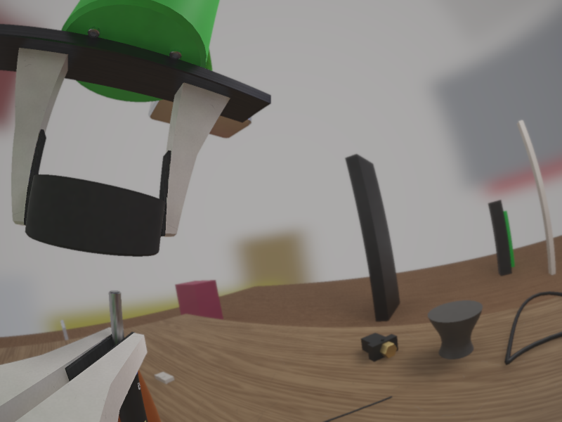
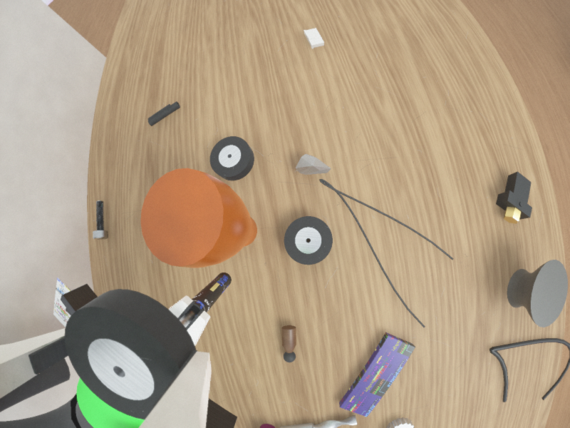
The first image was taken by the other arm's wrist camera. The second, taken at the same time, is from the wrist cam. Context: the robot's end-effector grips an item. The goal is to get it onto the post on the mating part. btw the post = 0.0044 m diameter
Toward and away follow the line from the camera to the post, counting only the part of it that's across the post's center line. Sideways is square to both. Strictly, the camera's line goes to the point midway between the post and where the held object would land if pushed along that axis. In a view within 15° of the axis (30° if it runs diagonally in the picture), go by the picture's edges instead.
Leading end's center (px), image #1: [91, 243]
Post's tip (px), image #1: [114, 291]
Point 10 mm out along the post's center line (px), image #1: [114, 261]
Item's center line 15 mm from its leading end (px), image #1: [98, 197]
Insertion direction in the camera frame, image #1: [-0.01, 0.99, -0.15]
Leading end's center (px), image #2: [139, 346]
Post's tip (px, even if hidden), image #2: [173, 333]
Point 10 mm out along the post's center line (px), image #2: [163, 343]
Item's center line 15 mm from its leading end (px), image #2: [121, 368]
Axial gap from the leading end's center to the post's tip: 15.3 mm
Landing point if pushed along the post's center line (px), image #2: [156, 330]
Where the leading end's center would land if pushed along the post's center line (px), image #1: [92, 290]
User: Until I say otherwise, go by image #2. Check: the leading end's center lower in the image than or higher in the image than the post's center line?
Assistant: Higher
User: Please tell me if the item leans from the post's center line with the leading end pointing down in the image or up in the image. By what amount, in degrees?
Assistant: Up, 6°
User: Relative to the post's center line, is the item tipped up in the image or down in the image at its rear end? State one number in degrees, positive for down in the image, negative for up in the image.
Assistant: 6
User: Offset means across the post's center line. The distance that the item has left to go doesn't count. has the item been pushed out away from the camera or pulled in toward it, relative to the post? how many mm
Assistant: pushed out away from the camera, 5.8 mm
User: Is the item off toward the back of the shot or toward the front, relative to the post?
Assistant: Toward the back
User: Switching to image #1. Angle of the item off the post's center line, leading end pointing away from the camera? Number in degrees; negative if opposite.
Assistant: 5
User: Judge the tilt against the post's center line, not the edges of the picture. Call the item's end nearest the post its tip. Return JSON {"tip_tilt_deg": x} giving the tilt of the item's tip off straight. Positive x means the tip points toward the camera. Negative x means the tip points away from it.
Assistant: {"tip_tilt_deg": -5}
